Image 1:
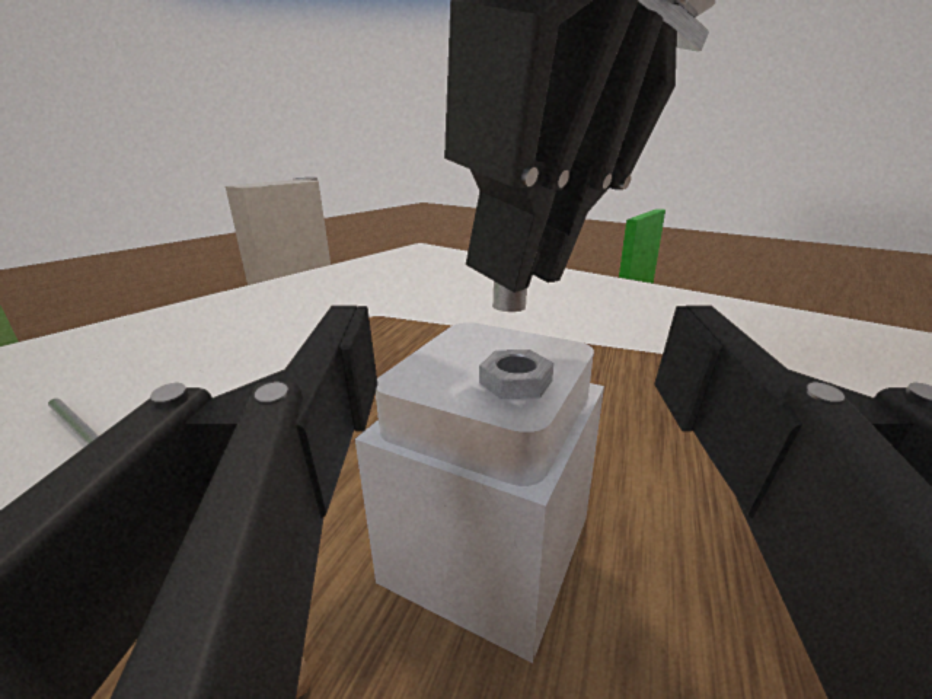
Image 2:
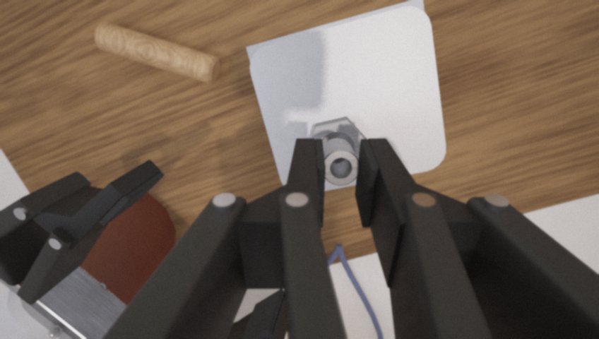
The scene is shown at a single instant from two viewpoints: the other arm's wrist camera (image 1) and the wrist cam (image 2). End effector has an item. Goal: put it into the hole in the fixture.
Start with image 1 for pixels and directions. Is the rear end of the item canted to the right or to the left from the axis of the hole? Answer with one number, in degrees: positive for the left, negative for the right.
-2
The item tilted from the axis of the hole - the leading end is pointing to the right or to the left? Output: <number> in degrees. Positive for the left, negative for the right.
+2
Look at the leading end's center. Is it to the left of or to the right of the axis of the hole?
left
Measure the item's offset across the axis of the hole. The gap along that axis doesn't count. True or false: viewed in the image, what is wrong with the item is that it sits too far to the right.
False
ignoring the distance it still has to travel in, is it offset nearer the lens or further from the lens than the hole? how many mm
further from the lens, 2.0 mm
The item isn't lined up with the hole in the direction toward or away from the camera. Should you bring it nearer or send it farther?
Nearer
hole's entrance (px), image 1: (516, 363)
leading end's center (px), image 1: (509, 307)
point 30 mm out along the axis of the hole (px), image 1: (519, 284)
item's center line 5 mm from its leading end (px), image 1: (509, 293)
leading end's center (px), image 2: (336, 154)
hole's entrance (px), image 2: (336, 150)
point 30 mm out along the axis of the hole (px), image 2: (337, 172)
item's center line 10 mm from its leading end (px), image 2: (339, 161)
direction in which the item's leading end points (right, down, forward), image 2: [0.03, -0.30, 0.95]
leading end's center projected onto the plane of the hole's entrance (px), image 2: (336, 141)
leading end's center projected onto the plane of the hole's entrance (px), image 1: (507, 360)
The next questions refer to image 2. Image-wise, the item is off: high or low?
High
